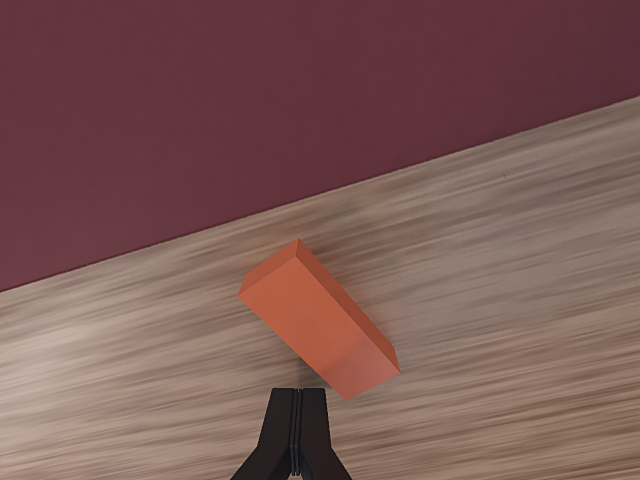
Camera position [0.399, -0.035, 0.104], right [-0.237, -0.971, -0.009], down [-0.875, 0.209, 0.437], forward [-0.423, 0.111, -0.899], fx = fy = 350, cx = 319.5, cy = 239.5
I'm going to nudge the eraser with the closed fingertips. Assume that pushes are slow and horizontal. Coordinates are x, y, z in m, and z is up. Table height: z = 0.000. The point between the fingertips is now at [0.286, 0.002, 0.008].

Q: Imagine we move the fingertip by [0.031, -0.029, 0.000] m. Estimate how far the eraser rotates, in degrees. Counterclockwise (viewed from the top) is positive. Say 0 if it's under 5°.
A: 50
